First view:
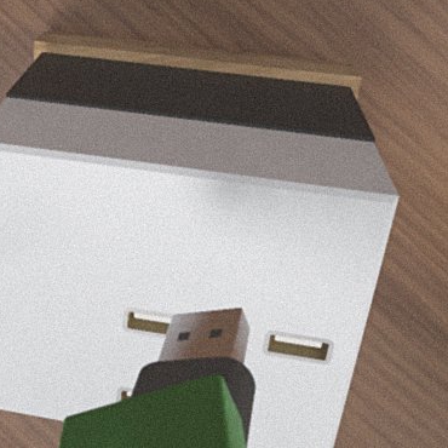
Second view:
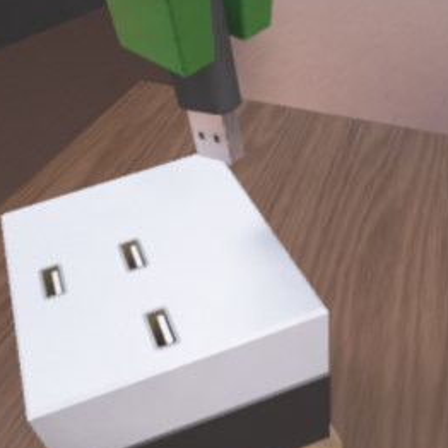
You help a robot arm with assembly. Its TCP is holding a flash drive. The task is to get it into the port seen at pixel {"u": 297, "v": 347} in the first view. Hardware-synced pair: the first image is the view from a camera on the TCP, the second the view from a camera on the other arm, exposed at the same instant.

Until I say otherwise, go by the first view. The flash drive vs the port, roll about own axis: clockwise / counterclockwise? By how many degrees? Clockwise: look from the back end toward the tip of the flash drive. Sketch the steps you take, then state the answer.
Across its tip, its midline runs from [177, 324] to [246, 317]
Matched to the port, that would run from [175, 311] to [248, 330]
So it's rolled about 26° counterclockwise
Final answer: 26° counterclockwise
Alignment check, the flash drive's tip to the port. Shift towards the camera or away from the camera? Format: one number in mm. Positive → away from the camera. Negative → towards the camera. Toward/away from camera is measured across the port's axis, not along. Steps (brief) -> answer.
The first view: tip at [211, 320], port at [297, 347]
The second view: tip at [221, 156], port at [160, 327]
Let g be the gap along the axis, d the offset away from the first view's camera, and s the offset to the right in the first view
s ≈ -15.4 mm
In the first view it looks -4.5 mm out along the axis: 0.68 g + 0.73 d + 0.05 s = -4.5
In the second view it looks 26.1 mm across the axis (right is positive): -0.97 d + 0.23 s = 26.1
Solving: g = 27.3 mm, d = -30.6 mm
Final answer: 30.6
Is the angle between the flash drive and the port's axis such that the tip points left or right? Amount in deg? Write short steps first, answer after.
Tip at [211, 320]
10 mm back along its center line: [199, 367]
If it were straight, that would be at [209, 368]
The difference has a component of 10.3 px left
At about 6.78 px/mm, that's 10.3 / 6.78 = 1.5 mm
Its back end leans asin(1.5 / 10) = 9° that way, so its tip points right
Final answer: 9° right
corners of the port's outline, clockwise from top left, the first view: [270, 333], [329, 343], [325, 360], [267, 351]
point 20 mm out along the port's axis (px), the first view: [308, 427]
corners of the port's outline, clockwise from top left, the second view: [145, 314], [163, 308], [177, 341], [157, 348]
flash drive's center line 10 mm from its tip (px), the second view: [211, 114]
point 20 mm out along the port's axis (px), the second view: [141, 266]
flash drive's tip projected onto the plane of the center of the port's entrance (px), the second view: [234, 244]
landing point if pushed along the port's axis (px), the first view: [214, 226]
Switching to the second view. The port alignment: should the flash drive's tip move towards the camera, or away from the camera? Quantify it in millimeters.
24.9 mm towards
